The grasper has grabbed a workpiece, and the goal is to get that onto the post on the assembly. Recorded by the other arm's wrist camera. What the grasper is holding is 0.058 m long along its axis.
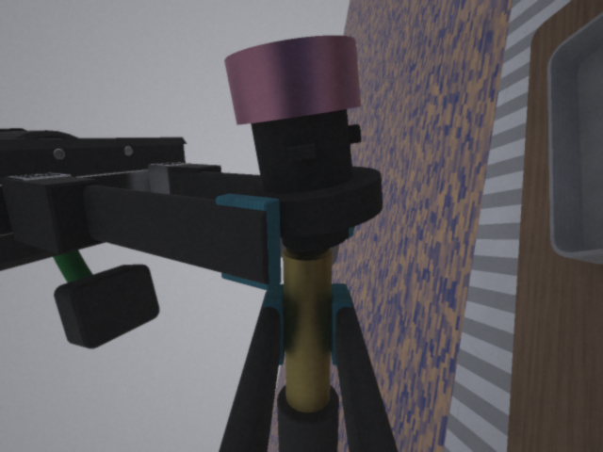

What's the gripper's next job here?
Swing the workpiece's rear end 7.5 degrees right and 3.9 degrees away from the camera, pivoting on its leading end. Shift the workpiece 2.8 mm left and 1.5 mm away from the camera. Then guide it straight on.
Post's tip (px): (307, 248)
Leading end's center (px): (315, 238)
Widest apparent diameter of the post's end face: 43 px
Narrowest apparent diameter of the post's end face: 14 px
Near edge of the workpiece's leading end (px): (316, 251)
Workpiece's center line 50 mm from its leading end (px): (294, 82)
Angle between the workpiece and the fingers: 85.4 degrees
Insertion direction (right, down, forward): [0.01, 0.97, 0.26]
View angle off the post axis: 71.0 degrees
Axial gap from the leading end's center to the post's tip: 4.4 mm
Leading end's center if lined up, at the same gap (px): (307, 236)
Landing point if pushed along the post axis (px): (315, 250)
